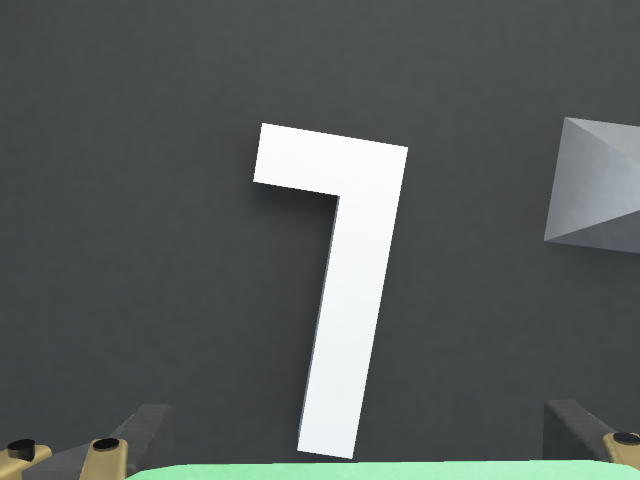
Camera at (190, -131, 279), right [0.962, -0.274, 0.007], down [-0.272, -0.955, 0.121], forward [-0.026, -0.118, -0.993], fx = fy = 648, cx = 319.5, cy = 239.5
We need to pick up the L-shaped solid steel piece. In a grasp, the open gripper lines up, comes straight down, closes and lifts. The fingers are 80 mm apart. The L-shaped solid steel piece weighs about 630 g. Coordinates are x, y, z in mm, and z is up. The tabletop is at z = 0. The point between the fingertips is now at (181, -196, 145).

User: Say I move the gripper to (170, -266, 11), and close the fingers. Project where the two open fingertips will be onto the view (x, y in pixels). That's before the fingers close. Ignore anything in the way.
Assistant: (264, 473) and (447, 471)

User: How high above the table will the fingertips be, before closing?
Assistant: 11 mm

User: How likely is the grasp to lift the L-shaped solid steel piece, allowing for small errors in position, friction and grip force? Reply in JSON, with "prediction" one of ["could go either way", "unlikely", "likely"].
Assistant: {"prediction": "unlikely"}
